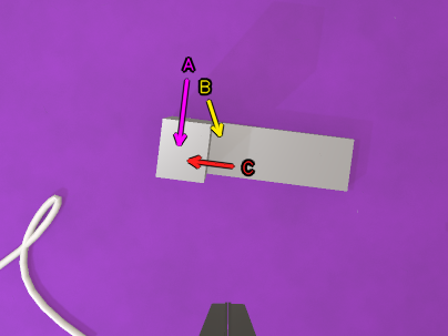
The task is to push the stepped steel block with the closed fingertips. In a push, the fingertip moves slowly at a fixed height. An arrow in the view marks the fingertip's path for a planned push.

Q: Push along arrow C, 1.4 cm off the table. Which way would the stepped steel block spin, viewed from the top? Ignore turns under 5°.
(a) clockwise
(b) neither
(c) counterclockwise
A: a
